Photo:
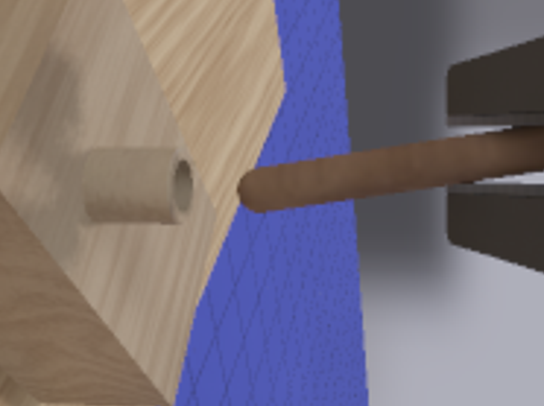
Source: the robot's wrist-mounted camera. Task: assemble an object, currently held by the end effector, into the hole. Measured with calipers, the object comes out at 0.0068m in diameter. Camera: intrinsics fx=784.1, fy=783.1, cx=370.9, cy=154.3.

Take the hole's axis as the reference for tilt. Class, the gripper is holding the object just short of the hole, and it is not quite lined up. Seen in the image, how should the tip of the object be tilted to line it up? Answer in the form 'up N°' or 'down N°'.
up 9°
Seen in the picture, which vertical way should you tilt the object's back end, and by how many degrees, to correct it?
Down, 9°
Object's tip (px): (238, 193)
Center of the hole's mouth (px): (183, 185)
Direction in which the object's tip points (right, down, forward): [-0.98, 0.15, 0.16]
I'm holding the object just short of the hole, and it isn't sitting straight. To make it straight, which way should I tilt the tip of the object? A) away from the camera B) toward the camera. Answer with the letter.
B
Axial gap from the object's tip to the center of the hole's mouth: 7.3 mm
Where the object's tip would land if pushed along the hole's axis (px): (191, 193)
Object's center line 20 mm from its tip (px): (370, 173)
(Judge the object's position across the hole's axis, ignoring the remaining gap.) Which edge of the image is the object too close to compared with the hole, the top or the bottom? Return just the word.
bottom
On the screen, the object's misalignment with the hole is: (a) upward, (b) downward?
(b) downward
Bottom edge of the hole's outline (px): (183, 212)
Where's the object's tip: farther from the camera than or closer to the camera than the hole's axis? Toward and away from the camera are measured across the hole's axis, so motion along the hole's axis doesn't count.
Farther
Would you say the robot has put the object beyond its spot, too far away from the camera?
Yes
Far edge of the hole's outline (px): (192, 185)
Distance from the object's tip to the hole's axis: 3.6 mm
